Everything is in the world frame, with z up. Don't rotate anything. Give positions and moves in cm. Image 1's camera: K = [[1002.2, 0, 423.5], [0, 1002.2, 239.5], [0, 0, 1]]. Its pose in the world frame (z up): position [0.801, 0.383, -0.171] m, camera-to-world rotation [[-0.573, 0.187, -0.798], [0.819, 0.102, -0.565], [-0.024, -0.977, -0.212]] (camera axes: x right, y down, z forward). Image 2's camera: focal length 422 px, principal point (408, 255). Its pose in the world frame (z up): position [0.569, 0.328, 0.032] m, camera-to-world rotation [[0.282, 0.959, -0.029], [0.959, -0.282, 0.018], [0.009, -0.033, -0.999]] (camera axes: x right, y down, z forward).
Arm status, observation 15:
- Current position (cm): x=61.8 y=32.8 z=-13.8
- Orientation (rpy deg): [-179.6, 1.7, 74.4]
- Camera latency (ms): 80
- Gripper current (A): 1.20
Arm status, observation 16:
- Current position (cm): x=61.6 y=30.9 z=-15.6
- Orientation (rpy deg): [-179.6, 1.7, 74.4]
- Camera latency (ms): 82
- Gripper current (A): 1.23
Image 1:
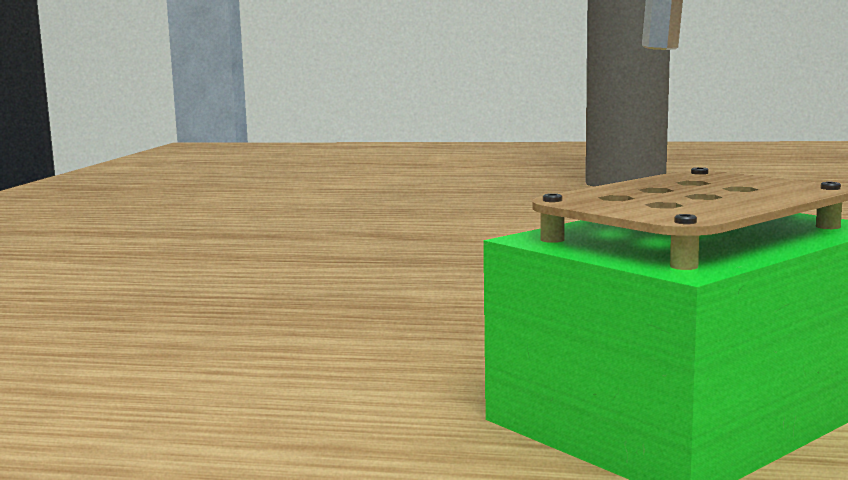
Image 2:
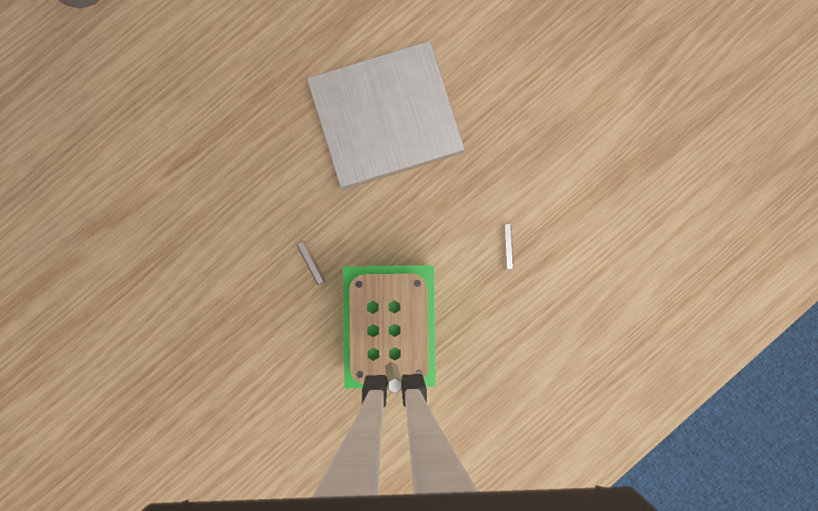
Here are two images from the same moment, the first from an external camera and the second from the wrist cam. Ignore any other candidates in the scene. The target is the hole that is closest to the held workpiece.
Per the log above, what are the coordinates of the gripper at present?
x=61.6 y=30.9 z=-15.6

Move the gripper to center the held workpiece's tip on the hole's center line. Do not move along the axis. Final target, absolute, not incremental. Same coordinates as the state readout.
x=61.5 y=31.0 z=-15.6

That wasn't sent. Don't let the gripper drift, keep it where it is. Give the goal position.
x=61.6 y=30.9 z=-15.6
